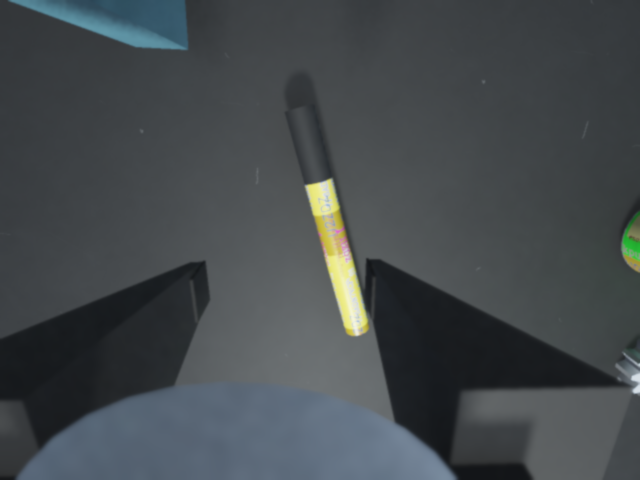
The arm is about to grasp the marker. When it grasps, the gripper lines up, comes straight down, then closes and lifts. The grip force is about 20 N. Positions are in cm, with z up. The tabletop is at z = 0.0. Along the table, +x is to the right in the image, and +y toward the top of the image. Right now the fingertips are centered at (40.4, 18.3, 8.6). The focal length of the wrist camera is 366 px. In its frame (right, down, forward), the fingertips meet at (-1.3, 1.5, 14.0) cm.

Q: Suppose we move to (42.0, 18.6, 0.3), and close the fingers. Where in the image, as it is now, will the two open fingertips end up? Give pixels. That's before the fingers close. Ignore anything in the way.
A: (272, 214) and (372, 213)

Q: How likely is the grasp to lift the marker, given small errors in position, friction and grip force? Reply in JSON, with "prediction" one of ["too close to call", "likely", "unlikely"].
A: {"prediction": "likely"}

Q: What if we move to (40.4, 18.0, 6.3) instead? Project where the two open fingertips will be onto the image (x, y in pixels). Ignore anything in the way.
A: (222, 263) and (357, 261)

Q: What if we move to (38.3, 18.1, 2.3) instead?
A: (200, 232) and (310, 231)

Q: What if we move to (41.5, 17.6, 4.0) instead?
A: (255, 253) and (373, 251)

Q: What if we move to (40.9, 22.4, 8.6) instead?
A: (210, 172) and (384, 171)

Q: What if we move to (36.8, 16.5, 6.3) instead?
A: (145, 293) and (277, 291)

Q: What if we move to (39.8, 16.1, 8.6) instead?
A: (197, 329) and (346, 326)

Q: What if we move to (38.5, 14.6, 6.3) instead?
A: (187, 330) and (314, 327)
